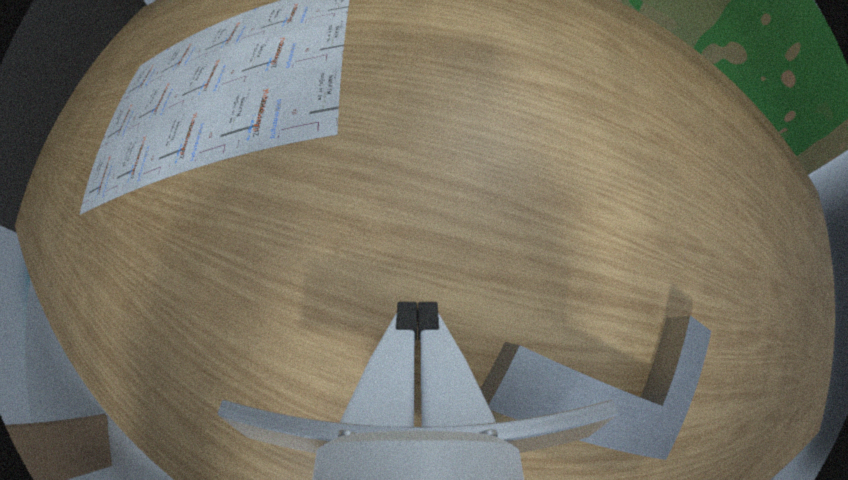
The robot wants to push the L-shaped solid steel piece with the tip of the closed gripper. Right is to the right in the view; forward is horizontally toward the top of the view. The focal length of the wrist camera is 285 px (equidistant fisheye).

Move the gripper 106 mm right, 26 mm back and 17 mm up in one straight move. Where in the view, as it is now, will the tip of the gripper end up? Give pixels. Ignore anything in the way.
(652, 348)

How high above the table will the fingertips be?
25 mm

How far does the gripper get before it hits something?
About 28 mm

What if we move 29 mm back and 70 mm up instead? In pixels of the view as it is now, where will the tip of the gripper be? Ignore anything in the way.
(417, 455)

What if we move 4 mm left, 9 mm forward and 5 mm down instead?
(409, 288)

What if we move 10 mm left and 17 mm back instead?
(392, 349)
